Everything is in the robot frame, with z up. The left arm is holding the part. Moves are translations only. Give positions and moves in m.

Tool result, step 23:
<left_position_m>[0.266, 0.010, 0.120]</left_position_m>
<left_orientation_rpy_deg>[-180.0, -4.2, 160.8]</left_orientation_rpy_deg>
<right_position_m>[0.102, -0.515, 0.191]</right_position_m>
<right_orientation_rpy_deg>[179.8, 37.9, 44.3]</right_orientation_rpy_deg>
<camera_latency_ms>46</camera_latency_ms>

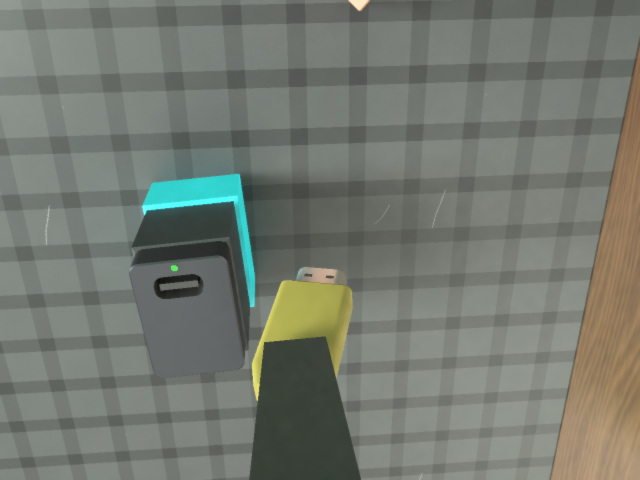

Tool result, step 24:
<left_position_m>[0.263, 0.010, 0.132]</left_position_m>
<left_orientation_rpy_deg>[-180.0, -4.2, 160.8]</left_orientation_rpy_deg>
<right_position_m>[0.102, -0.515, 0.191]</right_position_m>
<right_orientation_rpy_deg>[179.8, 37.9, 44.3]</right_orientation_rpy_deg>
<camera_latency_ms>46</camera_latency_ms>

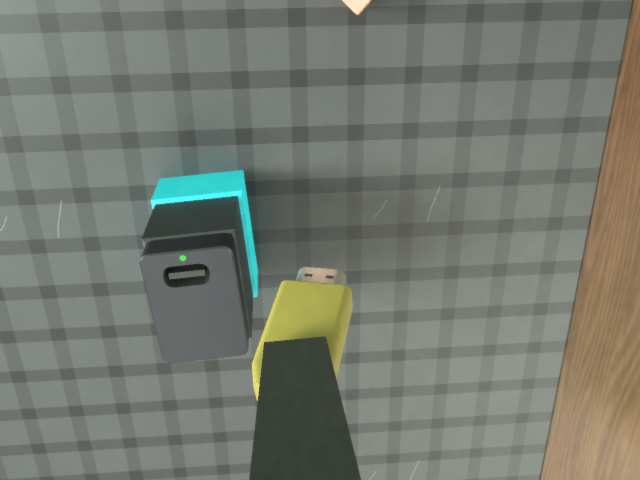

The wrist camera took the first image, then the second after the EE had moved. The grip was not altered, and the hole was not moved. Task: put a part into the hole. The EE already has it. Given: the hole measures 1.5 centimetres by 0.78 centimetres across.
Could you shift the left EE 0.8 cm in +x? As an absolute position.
[0.271, 0.010, 0.132]

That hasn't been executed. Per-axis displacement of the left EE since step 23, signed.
[-0.003, 0.000, 0.012]
